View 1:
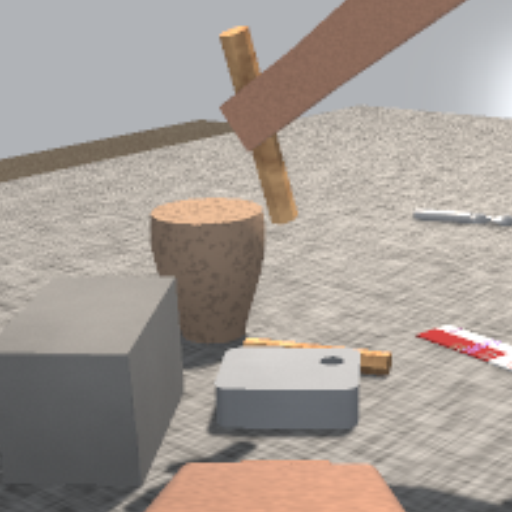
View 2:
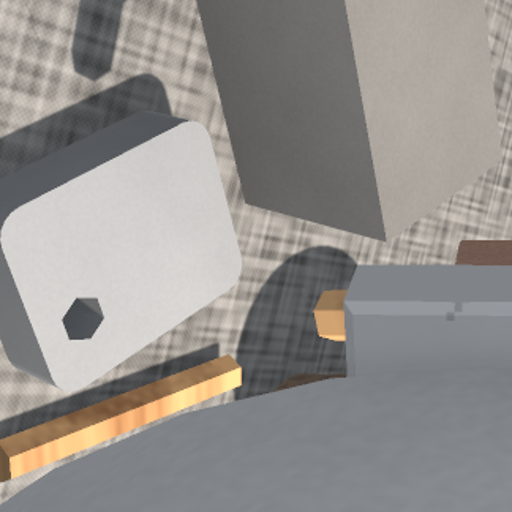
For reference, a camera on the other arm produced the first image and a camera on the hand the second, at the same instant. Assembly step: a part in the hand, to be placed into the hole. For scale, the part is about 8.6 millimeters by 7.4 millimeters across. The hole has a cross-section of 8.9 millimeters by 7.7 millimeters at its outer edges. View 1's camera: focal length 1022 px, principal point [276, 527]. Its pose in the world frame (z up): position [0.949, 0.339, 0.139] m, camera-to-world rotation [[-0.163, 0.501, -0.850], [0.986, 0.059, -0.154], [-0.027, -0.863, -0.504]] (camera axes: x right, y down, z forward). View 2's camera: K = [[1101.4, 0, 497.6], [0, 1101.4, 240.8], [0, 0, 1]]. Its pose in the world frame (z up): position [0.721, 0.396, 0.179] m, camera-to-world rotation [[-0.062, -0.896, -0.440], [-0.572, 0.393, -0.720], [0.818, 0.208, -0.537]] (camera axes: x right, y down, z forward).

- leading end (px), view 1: [284, 218]
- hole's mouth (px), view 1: [332, 360]
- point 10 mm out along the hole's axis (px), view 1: [332, 332]
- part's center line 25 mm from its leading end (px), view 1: [263, 138]
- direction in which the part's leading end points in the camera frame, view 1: [0.26, 0.76, 0.60]
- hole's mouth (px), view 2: [83, 318]
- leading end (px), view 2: [329, 315]
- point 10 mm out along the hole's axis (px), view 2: [118, 332]
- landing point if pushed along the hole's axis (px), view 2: [136, 251]
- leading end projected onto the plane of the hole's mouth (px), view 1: [288, 367]
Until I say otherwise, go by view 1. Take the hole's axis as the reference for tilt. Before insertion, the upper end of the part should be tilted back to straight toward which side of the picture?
Right
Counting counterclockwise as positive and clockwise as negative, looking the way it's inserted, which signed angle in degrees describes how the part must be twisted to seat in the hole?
12°
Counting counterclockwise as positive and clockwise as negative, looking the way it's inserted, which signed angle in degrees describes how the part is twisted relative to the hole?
-12°
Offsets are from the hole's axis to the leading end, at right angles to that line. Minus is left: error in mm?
-15 mm
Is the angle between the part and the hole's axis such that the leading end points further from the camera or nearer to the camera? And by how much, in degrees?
8° further
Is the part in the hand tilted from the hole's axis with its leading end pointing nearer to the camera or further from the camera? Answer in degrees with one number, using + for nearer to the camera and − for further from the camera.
-8
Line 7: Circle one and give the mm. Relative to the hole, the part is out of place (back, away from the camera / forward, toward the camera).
Forward, toward the camera, 5 mm
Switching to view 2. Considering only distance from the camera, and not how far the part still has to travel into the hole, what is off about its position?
It is too far from the camera
